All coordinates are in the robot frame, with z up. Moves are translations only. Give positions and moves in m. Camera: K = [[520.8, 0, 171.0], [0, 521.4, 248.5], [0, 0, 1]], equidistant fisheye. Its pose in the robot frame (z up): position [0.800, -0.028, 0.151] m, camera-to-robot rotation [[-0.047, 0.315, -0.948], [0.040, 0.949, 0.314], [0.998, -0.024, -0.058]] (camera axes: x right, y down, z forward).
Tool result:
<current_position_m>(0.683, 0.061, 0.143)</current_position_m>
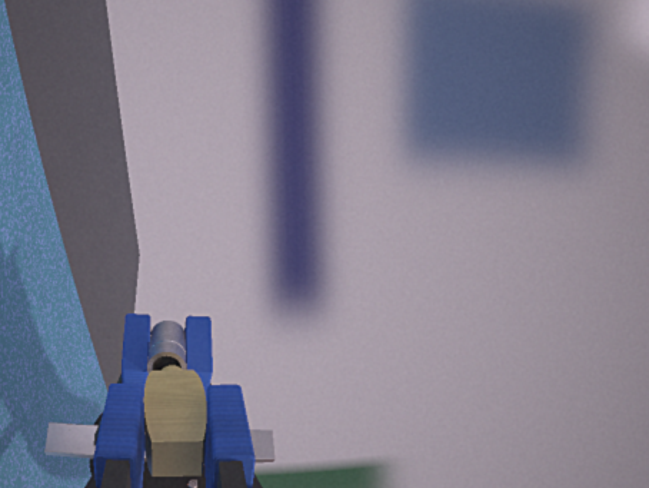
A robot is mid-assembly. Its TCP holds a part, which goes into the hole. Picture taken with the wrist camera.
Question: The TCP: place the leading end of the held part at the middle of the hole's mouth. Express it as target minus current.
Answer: (-0.005, 0.000, -0.002)
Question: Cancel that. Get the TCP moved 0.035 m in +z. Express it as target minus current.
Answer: (0.000, 0.000, 0.035)
